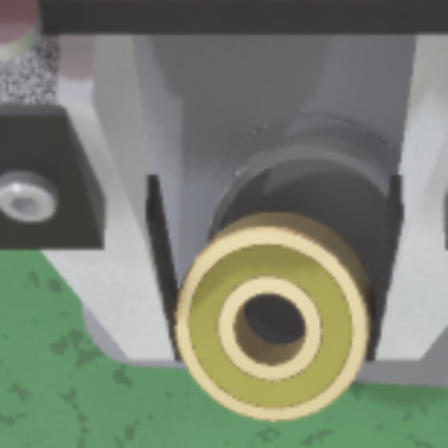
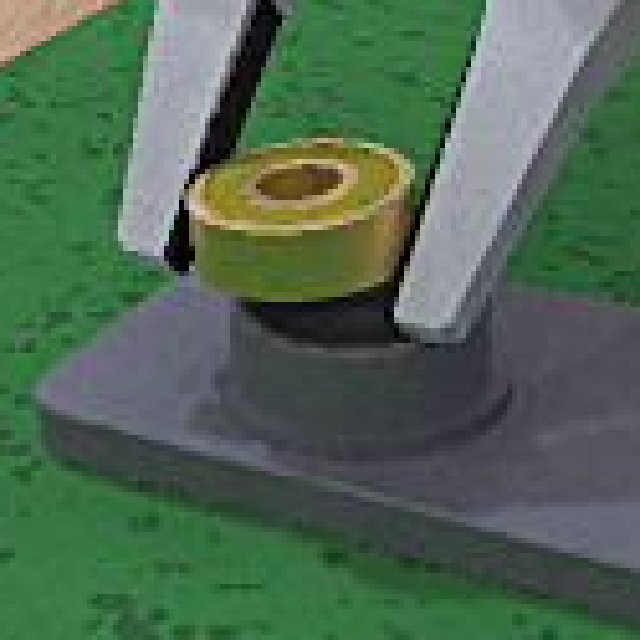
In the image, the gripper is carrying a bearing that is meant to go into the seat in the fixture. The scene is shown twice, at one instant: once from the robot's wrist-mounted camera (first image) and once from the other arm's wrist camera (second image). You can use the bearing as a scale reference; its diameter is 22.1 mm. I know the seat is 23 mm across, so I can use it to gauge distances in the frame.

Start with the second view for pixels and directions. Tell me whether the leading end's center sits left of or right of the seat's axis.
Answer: Left

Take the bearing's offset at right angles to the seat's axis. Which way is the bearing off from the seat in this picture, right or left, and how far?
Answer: Left, 4.8 mm

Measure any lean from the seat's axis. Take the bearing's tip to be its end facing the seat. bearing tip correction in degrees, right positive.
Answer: -5.0

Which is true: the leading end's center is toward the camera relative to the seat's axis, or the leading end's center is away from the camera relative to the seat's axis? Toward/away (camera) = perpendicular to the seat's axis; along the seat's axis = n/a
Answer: Toward

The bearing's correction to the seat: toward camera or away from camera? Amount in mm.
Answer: Away from camera, 2.5 mm.
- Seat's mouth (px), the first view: [309, 261]
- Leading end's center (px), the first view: [279, 310]
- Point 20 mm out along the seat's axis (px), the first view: [301, 305]
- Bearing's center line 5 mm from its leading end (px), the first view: [272, 323]
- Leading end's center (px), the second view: [308, 250]
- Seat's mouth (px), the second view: [358, 293]
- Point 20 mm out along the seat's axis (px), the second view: [354, 104]
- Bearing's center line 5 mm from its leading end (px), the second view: [302, 203]
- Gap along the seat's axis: 5.9 mm
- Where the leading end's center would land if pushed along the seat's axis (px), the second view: [310, 305]
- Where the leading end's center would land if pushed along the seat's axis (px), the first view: [282, 297]
